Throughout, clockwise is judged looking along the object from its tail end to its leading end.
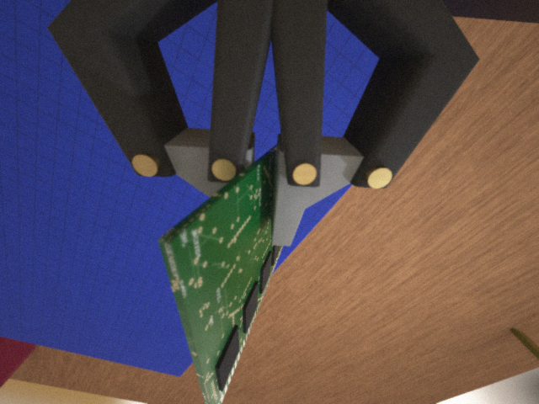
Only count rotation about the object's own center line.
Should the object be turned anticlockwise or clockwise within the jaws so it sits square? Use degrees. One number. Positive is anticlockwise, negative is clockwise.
18
